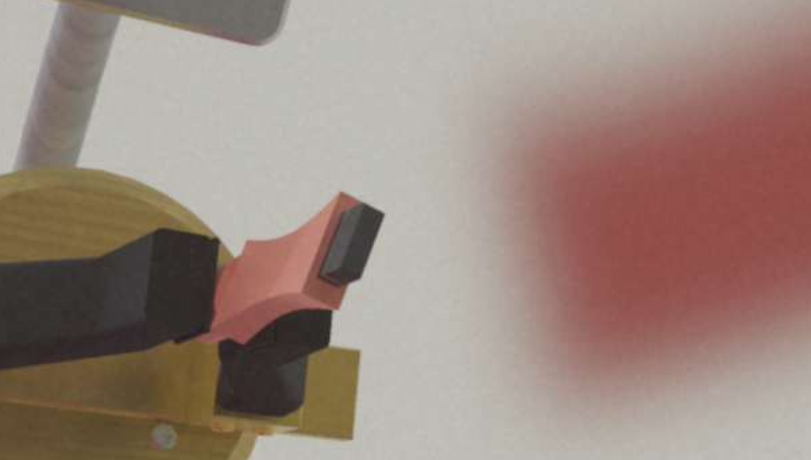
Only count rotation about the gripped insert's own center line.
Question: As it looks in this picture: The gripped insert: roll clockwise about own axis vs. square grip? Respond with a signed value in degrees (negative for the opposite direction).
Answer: 16
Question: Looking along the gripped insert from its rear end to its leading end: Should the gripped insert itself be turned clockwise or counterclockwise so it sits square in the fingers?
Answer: clockwise
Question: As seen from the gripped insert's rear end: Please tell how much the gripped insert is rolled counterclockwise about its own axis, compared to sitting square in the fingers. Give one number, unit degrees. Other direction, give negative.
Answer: 16
